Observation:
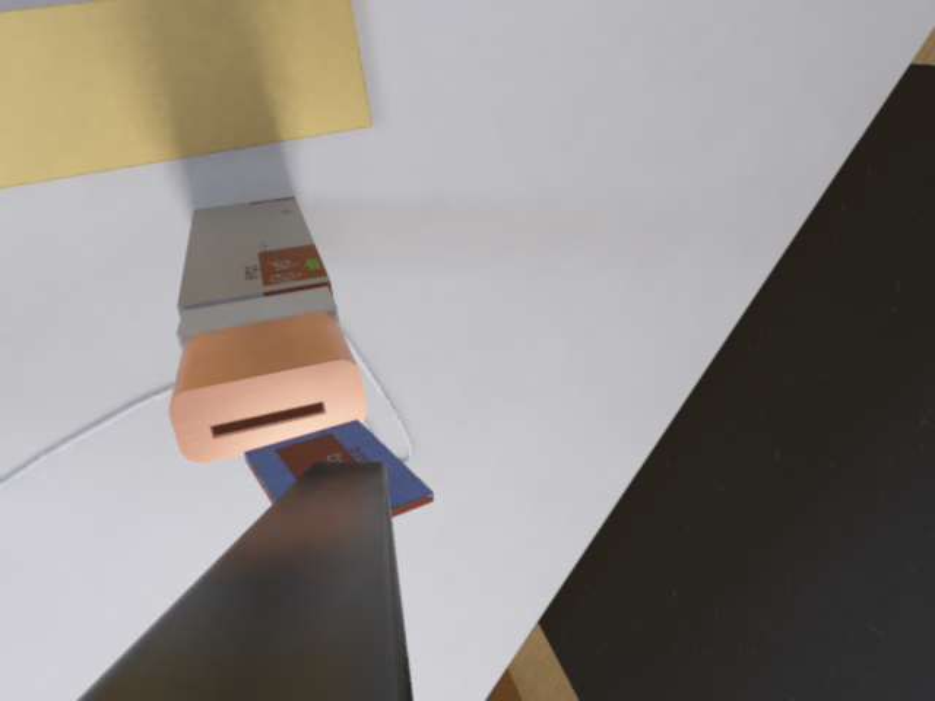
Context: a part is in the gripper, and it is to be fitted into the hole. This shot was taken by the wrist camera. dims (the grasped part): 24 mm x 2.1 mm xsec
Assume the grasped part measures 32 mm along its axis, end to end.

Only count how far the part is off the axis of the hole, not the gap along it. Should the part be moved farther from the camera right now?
Yes

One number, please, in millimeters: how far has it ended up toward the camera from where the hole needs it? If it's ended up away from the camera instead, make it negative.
+3 mm

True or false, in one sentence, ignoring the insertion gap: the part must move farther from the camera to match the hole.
True, it must move farther from the camera.

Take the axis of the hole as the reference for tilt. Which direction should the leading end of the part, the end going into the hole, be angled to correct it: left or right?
right

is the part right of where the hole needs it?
yes

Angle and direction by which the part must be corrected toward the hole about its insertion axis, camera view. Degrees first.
5° counterclockwise

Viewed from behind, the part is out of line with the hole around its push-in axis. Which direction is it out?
Clockwise
